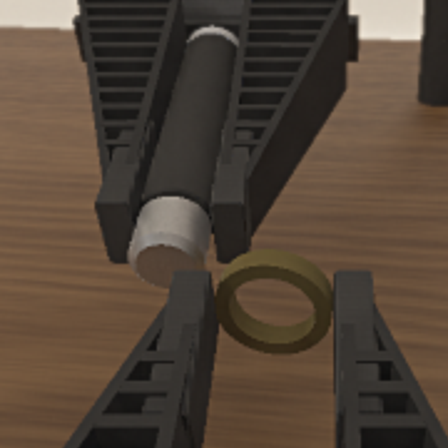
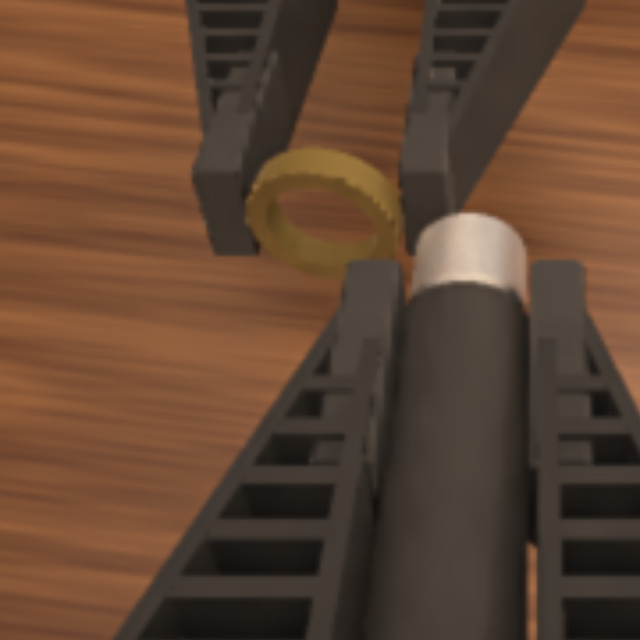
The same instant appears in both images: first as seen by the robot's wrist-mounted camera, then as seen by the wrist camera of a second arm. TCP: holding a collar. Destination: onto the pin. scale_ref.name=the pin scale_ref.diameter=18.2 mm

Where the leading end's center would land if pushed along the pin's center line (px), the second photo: (315, 257)
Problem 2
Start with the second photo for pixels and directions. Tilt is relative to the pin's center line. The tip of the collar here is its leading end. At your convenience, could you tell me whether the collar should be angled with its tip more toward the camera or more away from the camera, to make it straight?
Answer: Toward
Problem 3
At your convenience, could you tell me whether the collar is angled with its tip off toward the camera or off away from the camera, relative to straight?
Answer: Away
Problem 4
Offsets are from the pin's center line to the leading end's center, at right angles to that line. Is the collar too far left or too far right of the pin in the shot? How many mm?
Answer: Left, 25.3 mm
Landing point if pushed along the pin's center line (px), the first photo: (278, 274)
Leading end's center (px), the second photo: (322, 229)
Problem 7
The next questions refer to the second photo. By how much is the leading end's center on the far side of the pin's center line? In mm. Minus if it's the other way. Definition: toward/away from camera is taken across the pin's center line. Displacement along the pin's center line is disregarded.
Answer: 7.4
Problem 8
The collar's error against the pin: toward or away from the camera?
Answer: Away
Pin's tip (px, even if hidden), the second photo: (471, 247)
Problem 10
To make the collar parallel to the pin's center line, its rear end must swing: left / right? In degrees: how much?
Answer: 6° left
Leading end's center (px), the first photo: (276, 295)
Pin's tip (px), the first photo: (165, 267)
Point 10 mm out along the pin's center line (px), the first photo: (158, 297)
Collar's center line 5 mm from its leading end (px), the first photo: (273, 309)
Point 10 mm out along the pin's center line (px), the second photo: (473, 208)
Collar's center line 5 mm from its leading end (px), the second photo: (329, 209)
